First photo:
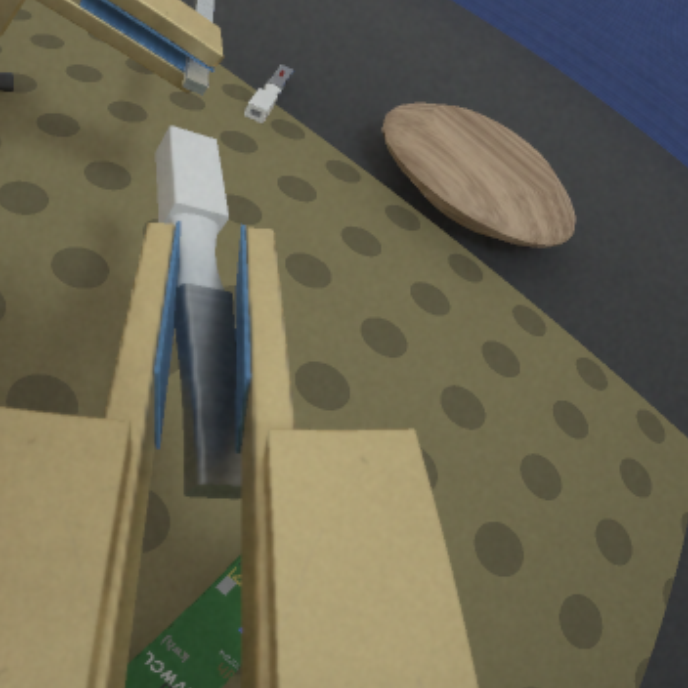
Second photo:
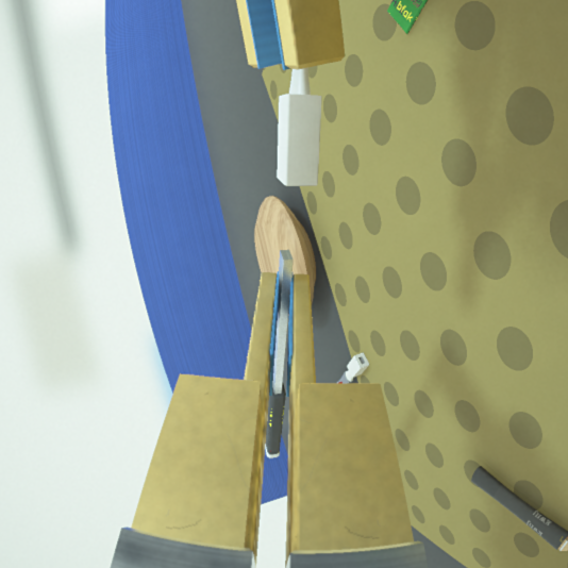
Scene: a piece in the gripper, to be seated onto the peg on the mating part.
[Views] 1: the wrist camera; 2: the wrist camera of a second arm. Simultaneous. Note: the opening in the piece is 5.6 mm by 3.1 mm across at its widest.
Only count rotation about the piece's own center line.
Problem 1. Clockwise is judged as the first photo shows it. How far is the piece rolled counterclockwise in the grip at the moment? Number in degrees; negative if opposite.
-24
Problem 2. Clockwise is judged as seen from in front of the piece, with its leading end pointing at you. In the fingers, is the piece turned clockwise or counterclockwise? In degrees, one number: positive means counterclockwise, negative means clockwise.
24
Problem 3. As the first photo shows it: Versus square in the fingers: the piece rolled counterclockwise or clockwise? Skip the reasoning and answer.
clockwise
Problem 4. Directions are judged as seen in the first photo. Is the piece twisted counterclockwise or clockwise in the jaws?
clockwise
